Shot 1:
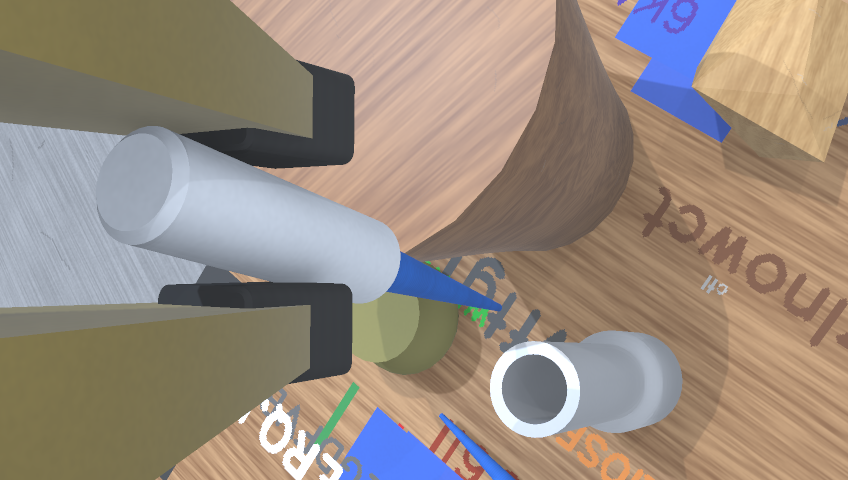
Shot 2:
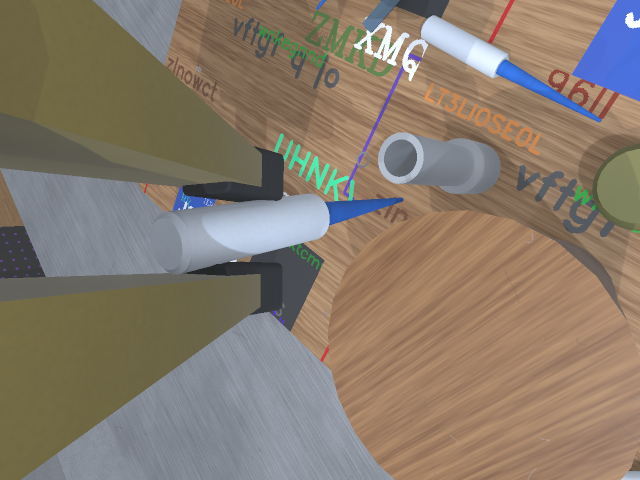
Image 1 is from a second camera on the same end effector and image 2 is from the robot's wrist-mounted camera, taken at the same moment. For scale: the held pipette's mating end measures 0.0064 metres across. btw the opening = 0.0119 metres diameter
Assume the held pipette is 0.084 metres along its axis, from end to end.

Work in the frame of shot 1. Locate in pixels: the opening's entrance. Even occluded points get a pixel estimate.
(533, 389)
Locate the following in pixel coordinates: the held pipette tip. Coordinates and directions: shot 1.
(498, 307)
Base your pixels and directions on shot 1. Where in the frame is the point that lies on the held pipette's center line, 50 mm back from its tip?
(341, 253)
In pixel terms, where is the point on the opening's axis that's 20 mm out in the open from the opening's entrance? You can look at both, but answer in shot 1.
(488, 393)
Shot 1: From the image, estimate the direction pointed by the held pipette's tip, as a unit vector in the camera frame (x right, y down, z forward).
[0.45, 0.19, 0.87]
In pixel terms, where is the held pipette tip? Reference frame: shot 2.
(401, 199)
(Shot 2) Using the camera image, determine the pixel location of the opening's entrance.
(400, 158)
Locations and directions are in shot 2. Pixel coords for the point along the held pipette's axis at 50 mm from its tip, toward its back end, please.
(297, 219)
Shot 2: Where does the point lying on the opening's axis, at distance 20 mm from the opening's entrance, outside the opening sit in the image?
(367, 153)
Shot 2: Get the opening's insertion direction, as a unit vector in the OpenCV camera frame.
[0.60, -0.07, 0.79]
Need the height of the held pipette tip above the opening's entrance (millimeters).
7.8 mm
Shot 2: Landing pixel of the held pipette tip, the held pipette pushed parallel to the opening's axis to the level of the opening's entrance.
(412, 199)
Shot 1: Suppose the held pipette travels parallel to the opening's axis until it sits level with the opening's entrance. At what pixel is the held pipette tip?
(515, 309)
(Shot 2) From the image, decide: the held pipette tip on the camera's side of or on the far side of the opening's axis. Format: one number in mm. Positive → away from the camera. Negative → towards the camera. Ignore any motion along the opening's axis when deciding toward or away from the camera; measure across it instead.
-5.9
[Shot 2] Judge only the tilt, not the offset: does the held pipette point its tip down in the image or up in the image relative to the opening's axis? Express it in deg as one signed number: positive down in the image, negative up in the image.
-5
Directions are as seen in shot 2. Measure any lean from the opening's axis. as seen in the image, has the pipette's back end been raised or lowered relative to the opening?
it's been lowered.
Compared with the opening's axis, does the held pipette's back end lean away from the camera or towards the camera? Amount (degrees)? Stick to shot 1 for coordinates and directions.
0°
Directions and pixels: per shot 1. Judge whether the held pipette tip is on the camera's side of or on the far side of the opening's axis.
far side
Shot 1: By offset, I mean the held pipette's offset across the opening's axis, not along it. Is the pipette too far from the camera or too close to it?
Too far from the camera, by 3.4 mm.
